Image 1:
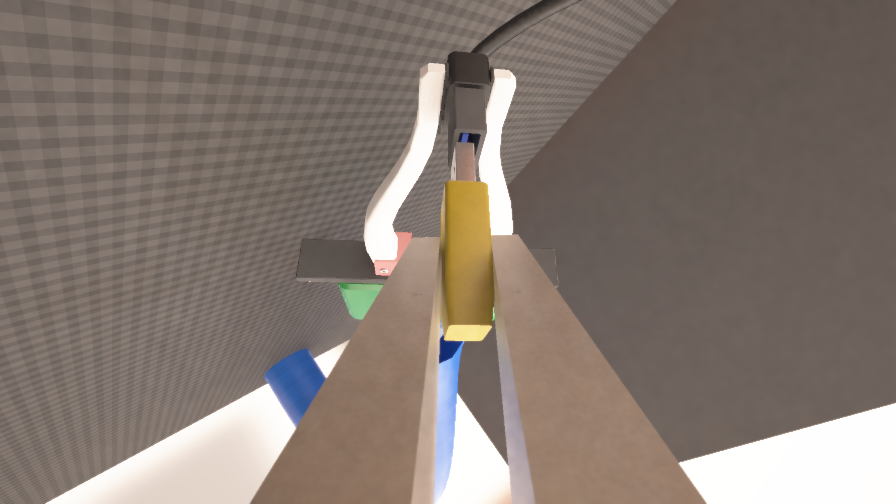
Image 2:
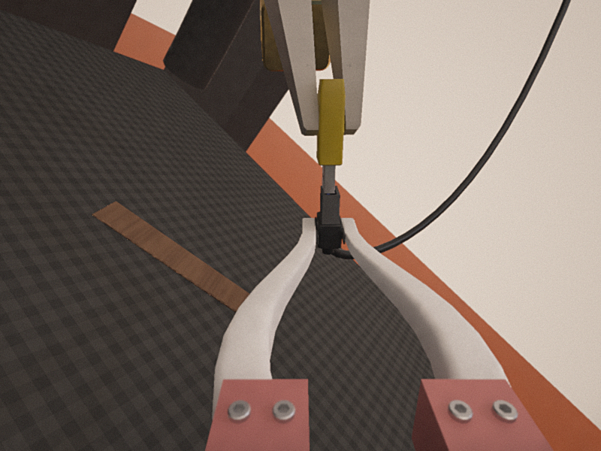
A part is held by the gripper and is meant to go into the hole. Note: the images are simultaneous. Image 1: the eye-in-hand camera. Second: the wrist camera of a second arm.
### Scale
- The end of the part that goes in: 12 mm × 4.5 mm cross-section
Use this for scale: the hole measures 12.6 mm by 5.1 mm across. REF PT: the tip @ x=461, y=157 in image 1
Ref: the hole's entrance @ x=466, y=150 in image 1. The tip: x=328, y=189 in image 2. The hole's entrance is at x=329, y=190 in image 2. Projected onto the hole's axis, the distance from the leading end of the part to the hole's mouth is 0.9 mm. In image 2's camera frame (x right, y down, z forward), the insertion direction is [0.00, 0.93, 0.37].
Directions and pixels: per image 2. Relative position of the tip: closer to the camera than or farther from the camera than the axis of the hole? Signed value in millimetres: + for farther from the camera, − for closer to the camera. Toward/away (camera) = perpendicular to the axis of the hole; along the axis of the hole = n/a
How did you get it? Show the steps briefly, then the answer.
Image 2: tip at x=328, y=189, hole at x=329, y=190
Image 1: tip at x=461, y=157, hole at x=466, y=150
Let g be the gap along the axis, d the offset away from image 2's camera, and s the offset to the right in image 2
s ≈ -0.8 mm
In image 2 it looks 0.3 mm out along the axis: 0.96 g + 0.28 d = 0.3
In image 1 it looks 1.7 mm out along the axis: 0.78 g - 0.61 d + 0.16 s = 1.7
Solving: g = 0.9 mm, d = -1.9 mm
Final answer: -1.9

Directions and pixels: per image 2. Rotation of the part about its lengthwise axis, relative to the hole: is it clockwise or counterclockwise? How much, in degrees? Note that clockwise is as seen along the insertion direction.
1° counterclockwise

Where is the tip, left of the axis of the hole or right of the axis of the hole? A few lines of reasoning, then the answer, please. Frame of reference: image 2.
Tip at x=328, y=189, hole at x=329, y=190
Gap along the axis ≈ 0.9 mm
Pushed straight in, it lands at x=328, y=191
Its miss has a component of 1.8 px left
Scale that way ≈ 2.31 px/mm
Offset = 1.8 / 2.31 = 0.8 mm
Final answer: Left

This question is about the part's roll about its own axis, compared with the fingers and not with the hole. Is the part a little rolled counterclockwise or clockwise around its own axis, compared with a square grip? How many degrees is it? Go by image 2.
8° clockwise
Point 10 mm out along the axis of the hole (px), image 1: x=467, y=184
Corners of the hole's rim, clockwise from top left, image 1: x=459, y=132, x=481, y=133, x=472, y=166, x=453, y=165
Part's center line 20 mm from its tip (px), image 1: x=463, y=228
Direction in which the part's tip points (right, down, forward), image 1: [-0.01, -0.90, 0.43]
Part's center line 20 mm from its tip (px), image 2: x=329, y=142
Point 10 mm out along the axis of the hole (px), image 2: x=330, y=167
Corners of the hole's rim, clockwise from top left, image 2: x=323, y=186, x=334, y=186, x=337, y=194, x=325, y=194
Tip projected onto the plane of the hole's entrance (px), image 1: x=461, y=154

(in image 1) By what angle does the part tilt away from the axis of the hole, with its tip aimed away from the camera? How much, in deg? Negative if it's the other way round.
0

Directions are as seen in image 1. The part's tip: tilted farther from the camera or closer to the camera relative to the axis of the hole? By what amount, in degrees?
0°
